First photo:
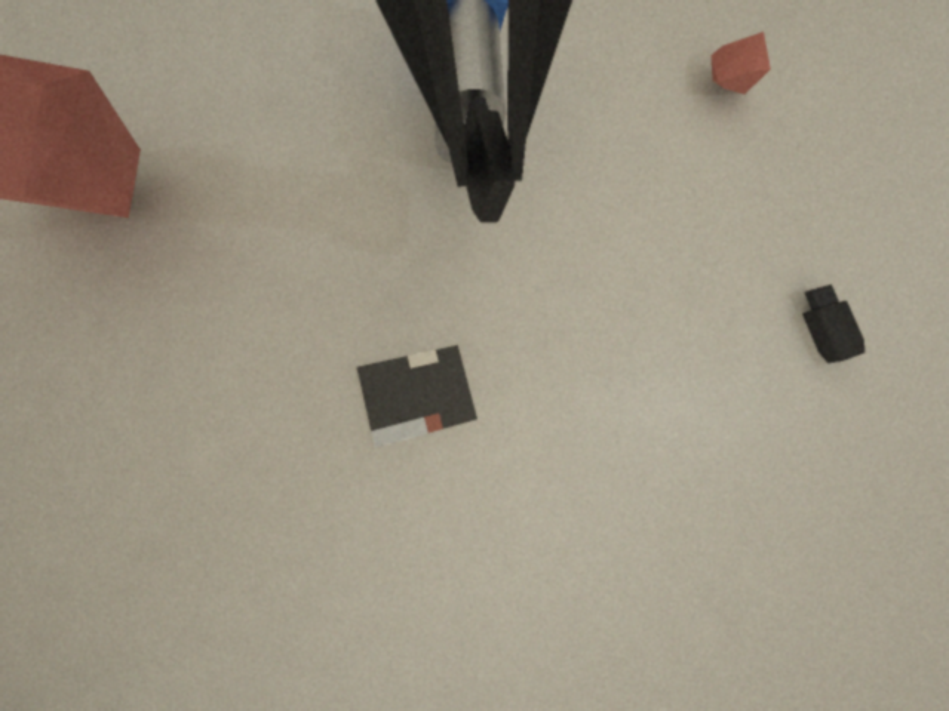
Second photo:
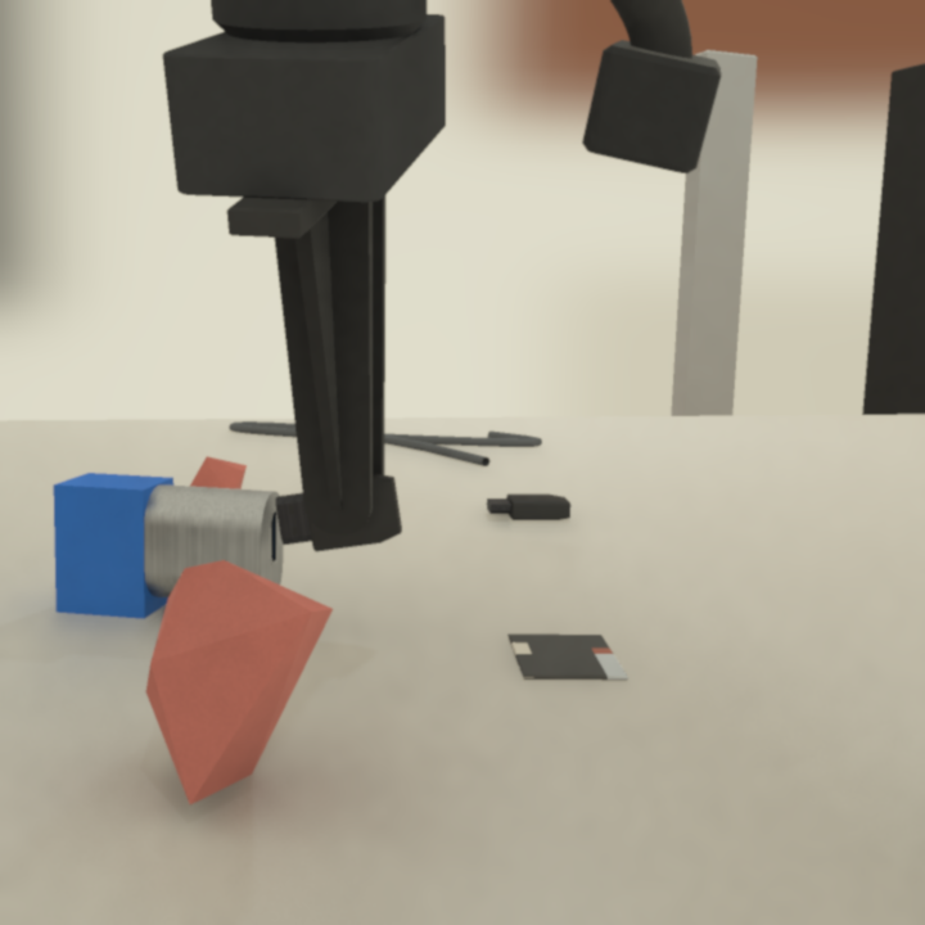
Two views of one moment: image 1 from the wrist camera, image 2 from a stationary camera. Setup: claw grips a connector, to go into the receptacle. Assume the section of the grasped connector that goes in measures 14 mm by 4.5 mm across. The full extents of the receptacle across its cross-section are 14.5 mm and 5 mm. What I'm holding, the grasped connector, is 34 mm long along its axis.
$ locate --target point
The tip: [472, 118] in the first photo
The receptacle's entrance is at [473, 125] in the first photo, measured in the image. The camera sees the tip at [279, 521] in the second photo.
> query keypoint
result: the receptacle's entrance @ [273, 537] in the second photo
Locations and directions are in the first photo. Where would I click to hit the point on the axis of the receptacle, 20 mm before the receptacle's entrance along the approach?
[477, 178]
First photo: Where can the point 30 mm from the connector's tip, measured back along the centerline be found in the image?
[492, 191]
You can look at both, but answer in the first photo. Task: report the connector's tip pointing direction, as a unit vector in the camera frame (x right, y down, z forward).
[-0.20, -0.92, 0.33]
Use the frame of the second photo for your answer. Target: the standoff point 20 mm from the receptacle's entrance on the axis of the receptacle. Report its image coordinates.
[340, 541]
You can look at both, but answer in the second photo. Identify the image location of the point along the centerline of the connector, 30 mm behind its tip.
[382, 507]
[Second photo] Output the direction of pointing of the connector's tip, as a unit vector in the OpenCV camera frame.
[-0.99, 0.14, 0.05]
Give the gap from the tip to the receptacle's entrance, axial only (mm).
2.4 mm
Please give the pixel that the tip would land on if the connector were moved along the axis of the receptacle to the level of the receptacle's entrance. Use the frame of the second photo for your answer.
[271, 520]
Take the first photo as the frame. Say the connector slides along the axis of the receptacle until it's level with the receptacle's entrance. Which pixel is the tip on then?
[472, 111]
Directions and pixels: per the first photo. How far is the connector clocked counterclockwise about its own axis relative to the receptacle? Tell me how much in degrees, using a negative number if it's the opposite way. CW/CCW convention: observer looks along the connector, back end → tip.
-2
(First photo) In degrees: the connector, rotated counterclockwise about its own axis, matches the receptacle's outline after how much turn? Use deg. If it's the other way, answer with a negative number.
2
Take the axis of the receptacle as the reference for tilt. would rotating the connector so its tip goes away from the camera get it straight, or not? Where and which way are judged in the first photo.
no
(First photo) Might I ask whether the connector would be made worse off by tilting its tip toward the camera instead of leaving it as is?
No
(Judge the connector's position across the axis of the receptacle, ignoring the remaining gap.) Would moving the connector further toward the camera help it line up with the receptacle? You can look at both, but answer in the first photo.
No
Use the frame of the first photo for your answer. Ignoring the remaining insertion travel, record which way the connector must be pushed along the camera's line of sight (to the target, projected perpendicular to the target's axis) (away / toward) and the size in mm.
Away, 5.6 mm
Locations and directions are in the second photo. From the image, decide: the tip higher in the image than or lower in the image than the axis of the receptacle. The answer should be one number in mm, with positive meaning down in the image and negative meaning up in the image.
-4.7
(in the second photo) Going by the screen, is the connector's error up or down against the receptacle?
The error is up on the screen.
